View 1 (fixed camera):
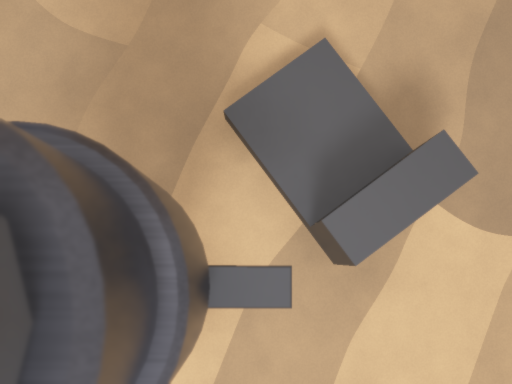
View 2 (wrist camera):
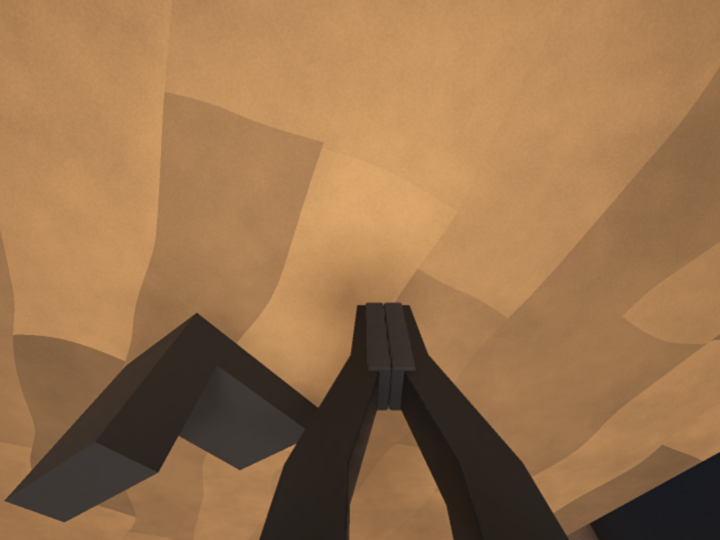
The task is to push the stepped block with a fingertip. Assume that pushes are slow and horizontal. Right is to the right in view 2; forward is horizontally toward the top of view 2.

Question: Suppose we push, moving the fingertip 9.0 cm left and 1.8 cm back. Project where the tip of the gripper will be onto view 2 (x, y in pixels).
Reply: (180, 353)

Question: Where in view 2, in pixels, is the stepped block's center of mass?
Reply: (189, 408)

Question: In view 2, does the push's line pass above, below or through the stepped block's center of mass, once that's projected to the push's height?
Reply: Above it

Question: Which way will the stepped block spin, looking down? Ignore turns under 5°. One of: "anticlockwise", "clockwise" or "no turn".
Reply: anticlockwise
